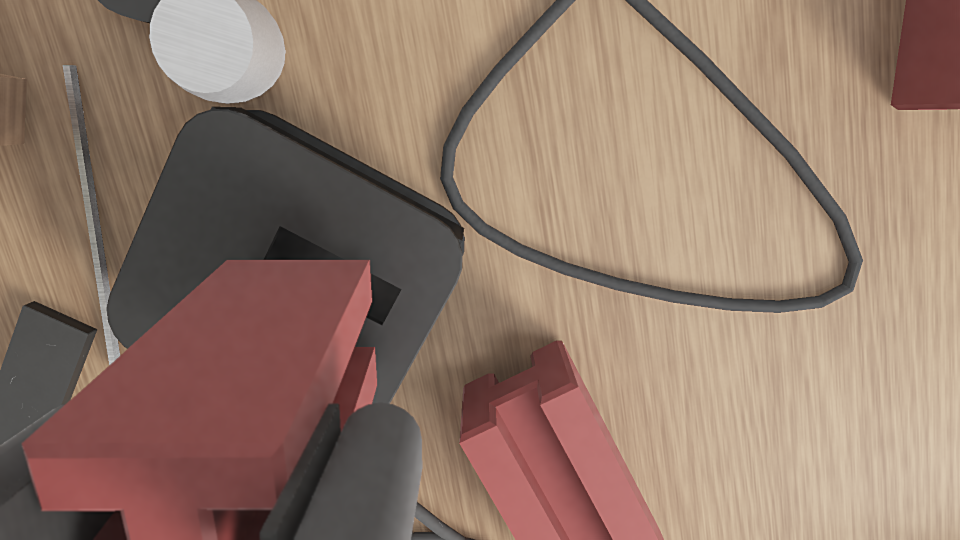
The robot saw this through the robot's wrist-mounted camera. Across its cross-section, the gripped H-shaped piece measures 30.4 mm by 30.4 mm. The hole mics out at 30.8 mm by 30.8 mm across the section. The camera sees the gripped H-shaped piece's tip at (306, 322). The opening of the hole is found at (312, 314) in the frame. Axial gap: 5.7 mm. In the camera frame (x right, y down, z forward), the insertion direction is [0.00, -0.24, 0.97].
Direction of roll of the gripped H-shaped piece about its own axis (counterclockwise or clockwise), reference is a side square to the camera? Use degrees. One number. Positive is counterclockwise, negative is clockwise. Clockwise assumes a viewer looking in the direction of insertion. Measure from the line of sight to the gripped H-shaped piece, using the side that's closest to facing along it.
32
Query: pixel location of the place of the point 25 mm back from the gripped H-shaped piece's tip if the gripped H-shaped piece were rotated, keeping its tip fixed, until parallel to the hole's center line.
(270, 365)
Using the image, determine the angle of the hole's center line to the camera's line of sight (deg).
23
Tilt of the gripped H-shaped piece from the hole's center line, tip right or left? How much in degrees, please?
1 degree left
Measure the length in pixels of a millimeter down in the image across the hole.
4.1
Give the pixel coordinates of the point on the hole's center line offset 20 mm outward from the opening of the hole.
(287, 344)
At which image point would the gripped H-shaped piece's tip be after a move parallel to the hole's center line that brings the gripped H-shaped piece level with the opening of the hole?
(312, 314)
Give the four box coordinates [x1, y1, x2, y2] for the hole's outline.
[230, 226, 395, 396]
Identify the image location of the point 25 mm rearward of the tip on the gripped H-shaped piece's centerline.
(273, 378)
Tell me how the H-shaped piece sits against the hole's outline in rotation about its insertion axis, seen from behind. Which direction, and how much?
Counterclockwise, 29 degrees
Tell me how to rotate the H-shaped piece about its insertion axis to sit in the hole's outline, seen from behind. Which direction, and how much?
Clockwise, 29 degrees
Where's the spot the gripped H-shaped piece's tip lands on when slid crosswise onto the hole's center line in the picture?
(306, 322)
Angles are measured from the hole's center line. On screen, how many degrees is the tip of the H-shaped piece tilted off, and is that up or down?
6°, up
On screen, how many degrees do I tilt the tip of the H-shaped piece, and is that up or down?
6°, down
